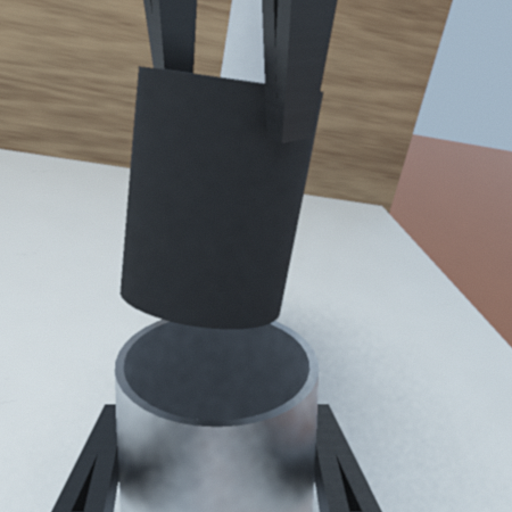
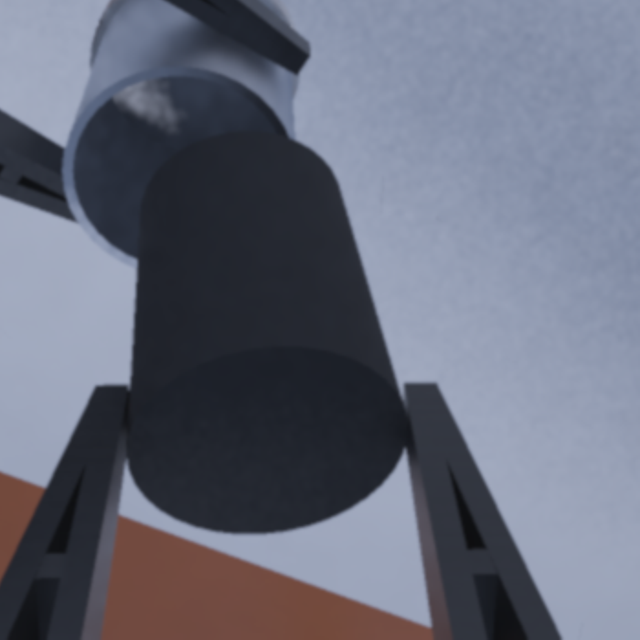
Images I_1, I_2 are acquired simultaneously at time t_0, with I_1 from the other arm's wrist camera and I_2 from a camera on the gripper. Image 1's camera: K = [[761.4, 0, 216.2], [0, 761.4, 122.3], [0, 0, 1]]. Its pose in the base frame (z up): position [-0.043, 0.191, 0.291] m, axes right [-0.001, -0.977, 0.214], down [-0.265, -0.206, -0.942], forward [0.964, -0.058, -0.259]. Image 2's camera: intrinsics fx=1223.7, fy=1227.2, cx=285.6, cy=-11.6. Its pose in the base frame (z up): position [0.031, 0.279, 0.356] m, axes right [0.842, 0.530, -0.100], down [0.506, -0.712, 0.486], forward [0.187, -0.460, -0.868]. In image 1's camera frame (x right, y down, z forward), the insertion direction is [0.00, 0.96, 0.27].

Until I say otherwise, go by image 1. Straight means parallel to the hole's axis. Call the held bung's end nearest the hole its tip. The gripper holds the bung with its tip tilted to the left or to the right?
The tip is tilted to the left.
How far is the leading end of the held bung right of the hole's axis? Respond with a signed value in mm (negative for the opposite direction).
-2.6
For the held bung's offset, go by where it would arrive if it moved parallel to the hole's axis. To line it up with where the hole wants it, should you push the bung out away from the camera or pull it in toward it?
Pull in
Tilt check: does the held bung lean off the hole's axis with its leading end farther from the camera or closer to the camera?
closer
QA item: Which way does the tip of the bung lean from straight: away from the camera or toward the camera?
The tip leans 11° toward the camera.
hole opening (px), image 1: x=216, y=361
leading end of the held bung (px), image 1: x=200, y=300
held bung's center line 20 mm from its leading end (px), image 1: x=216, y=181
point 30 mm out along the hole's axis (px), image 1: x=216, y=180
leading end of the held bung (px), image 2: x=241, y=211
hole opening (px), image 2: x=180, y=175
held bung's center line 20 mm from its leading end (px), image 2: x=255, y=326
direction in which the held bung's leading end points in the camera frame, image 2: [-0.11, -0.52, 0.85]
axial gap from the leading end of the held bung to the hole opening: 6.1 mm
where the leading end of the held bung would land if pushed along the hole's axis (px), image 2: x=242, y=189
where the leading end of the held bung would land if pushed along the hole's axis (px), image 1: x=200, y=333
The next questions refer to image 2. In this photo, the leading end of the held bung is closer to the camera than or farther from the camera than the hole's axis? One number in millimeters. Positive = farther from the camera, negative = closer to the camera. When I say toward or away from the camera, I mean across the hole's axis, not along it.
1.4
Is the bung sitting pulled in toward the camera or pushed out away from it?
Pushed out away from the camera, 1.4 mm.
